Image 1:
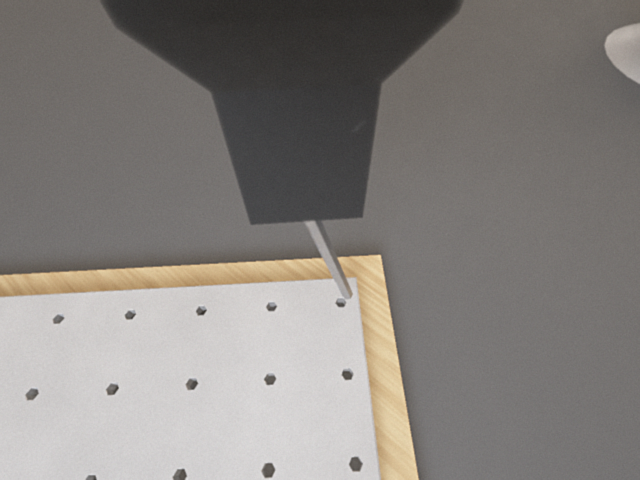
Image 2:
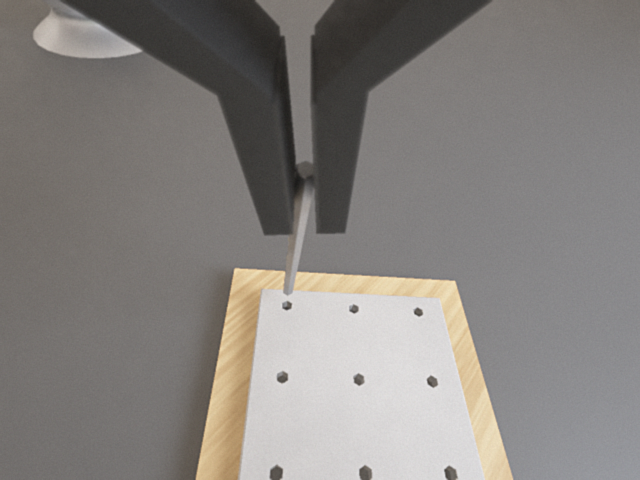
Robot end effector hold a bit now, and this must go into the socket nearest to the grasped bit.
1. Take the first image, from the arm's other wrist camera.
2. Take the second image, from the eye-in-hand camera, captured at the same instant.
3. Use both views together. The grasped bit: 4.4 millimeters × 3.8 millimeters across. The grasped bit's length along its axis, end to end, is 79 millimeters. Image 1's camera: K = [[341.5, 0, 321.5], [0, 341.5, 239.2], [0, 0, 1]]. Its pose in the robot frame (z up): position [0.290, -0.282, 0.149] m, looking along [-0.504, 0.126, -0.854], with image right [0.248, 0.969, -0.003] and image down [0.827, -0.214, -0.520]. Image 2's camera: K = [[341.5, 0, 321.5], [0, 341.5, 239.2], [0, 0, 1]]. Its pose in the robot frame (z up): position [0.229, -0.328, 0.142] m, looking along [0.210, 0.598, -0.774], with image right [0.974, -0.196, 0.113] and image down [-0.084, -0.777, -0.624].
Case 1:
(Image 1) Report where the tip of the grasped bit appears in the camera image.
[347, 294]
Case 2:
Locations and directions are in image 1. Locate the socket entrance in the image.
[341, 302]
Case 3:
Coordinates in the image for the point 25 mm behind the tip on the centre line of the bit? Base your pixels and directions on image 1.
[335, 269]
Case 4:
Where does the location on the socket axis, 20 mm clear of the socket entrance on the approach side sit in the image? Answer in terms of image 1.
[343, 282]
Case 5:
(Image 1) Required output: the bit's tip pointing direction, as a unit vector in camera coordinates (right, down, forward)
[0.23, 0.48, 0.85]
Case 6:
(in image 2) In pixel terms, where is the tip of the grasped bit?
[287, 290]
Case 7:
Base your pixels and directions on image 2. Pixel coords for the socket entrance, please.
[286, 305]
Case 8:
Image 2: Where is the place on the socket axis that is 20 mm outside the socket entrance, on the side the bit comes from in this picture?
[288, 279]
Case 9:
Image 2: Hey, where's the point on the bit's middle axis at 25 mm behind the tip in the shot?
[291, 268]
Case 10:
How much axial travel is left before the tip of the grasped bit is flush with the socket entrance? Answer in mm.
8 mm
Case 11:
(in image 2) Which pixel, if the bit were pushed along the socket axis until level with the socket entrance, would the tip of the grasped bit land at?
[287, 300]
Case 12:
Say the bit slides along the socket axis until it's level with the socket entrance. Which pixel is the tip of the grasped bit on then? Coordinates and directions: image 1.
[346, 302]
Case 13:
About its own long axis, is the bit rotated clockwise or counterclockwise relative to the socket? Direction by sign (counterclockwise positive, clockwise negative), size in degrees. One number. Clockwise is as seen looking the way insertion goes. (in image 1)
+1
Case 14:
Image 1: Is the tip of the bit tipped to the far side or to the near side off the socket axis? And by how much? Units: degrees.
4° to the far side
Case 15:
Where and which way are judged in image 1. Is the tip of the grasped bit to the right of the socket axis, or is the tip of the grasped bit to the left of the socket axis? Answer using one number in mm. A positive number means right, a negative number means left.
+2
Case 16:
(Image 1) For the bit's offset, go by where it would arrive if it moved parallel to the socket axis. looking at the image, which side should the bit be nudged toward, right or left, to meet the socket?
left
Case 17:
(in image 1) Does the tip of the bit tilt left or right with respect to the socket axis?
Right
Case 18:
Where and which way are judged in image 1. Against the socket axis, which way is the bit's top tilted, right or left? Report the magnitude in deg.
12° left
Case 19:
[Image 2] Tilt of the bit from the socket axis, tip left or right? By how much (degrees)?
1° left
